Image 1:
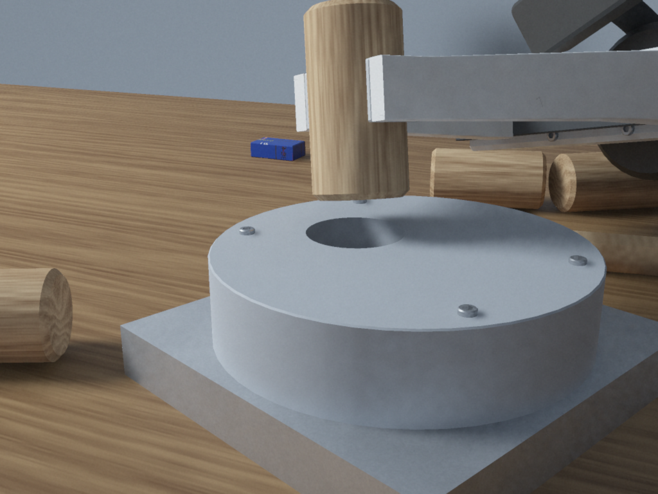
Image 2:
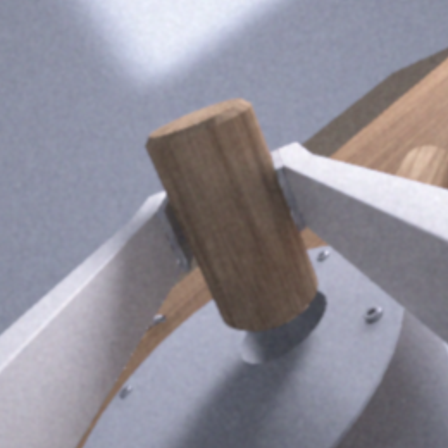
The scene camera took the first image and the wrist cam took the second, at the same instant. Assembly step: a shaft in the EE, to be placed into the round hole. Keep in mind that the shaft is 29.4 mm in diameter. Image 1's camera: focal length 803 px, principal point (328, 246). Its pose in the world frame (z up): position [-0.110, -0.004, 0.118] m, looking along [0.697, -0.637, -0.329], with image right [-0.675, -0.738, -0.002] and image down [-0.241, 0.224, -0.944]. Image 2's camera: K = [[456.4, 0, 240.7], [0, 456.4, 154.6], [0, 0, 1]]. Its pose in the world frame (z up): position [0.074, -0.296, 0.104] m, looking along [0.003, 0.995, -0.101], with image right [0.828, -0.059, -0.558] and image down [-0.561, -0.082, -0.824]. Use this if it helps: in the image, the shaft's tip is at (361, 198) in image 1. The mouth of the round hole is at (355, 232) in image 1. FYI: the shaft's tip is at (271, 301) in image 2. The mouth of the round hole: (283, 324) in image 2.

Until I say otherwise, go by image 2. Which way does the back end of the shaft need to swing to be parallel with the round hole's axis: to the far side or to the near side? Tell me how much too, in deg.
far side, 9°
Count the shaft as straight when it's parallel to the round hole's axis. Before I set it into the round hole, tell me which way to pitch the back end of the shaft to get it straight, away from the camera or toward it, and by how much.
Away from the camera by 9°
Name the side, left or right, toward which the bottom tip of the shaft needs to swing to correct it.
right
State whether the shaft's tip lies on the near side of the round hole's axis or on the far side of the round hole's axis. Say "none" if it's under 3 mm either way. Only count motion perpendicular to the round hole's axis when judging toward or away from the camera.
near side
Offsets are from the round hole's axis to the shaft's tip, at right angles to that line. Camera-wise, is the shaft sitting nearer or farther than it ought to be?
nearer
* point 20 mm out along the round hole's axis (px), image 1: (355, 167)
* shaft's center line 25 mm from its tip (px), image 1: (357, 115)
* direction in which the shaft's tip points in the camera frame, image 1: [0.05, 0.99, 0.09]
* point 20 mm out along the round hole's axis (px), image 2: (245, 270)
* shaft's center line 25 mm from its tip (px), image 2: (239, 225)
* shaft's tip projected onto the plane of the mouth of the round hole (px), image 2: (289, 327)
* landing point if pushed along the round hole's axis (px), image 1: (360, 228)
